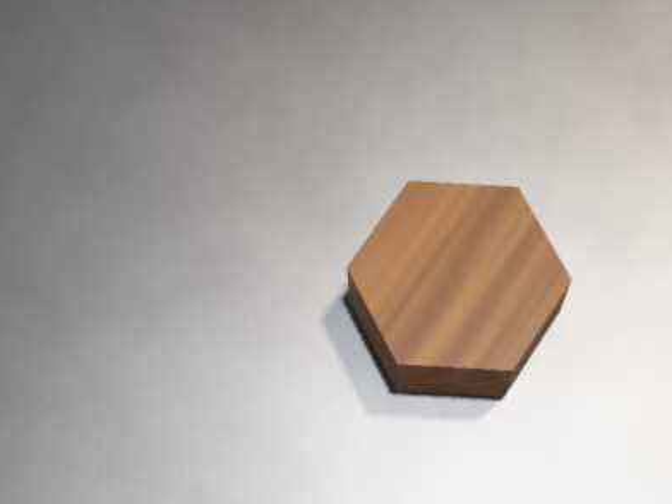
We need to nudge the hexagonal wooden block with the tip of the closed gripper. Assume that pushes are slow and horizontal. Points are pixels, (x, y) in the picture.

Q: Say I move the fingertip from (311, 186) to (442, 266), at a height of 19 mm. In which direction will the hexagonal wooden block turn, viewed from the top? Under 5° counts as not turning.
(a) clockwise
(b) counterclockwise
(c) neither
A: c
